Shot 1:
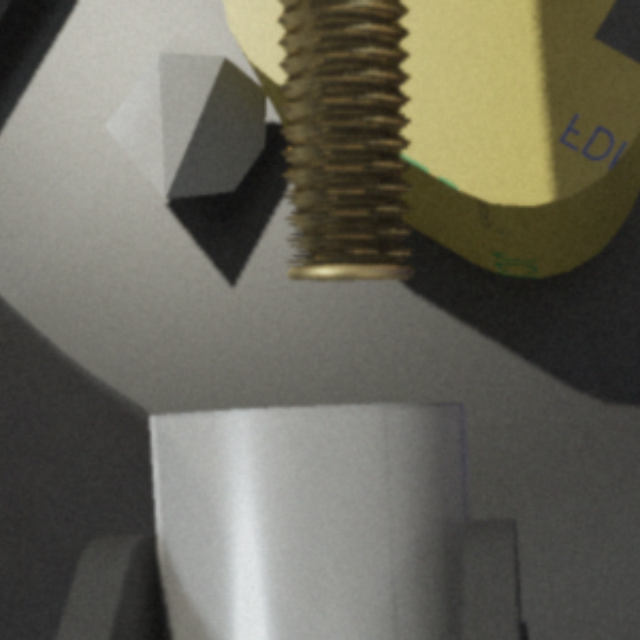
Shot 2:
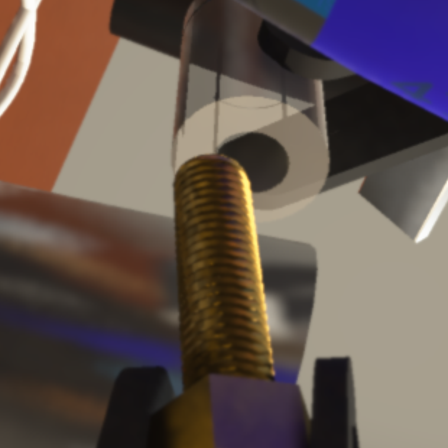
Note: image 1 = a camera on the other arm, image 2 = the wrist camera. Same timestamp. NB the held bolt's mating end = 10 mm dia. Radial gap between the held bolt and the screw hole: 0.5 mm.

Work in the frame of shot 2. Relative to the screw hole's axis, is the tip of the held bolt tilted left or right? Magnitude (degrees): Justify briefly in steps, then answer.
Tip at (211, 182)
30 mm back along its center line: (226, 349)
If it were straight, that would be at (203, 353)
The difference has a component of 22.8 px right
At about 9.26 px/mm, that's 22.8 / 9.26 = 2.5 mm
Its tail end leans asin(2.5 / 30) = 5° that way, so its tip points left
Answer: left, 5 degrees

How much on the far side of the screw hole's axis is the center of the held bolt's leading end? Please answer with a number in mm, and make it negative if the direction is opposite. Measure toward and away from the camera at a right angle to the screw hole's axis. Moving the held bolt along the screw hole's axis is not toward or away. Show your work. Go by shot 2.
Shot 2: tip at (211, 182), screw hole at (251, 163)
Shot 1: tip at (350, 278), screw hole at (310, 410)
Let g be the gap along the axis, d the offset away from shot 2's camera, and s the offset to the right in shot 2
s ≈ -5.4 mm
In shot 2 it looks 2.6 mm out along the axis: 0.6 g + 0.8 d + 0.03 s = 2.6
In shot 1 it looks 9.8 mm out along the axis: 1.0 g + 0.02 s = 9.8
Solving: g = 9.9 mm, d = -4.0 mm
Answer: -4.0

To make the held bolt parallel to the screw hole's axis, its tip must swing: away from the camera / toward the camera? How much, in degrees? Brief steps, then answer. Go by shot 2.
If it were straight, the held bolt would be seen about 38° from end-on
It's seen about 38° from end-on
Its tail end leans 38 - 38 = 0°
Answer: 0 degrees

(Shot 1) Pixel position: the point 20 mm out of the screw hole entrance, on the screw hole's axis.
(294, 129)

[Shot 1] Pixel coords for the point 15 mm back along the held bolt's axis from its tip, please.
(345, 75)

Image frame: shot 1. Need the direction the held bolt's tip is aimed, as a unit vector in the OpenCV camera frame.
[0.01, 0.99, 0.14]

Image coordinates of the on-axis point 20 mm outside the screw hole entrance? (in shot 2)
(251, 258)

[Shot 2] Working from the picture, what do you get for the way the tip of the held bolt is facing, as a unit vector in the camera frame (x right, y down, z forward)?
[-0.19, -0.71, 0.67]

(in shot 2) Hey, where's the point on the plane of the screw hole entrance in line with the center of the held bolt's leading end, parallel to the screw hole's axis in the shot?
(213, 137)

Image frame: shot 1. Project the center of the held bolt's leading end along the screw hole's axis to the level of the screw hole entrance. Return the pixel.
(357, 410)
